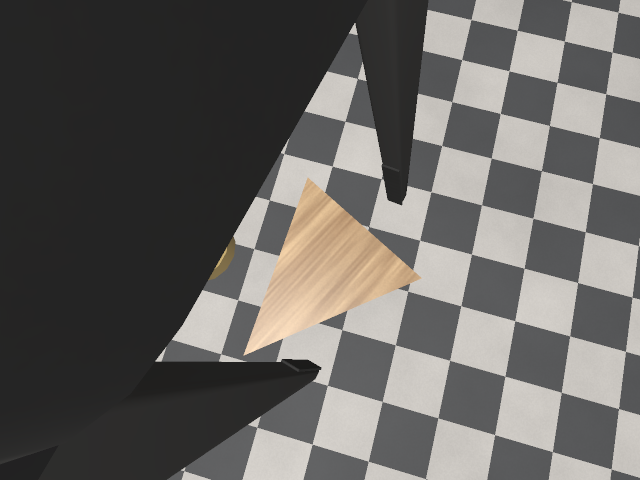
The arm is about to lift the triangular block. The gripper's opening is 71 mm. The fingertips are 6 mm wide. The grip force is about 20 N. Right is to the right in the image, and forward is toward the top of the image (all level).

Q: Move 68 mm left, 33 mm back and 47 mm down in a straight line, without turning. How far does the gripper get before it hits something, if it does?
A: About 18 mm
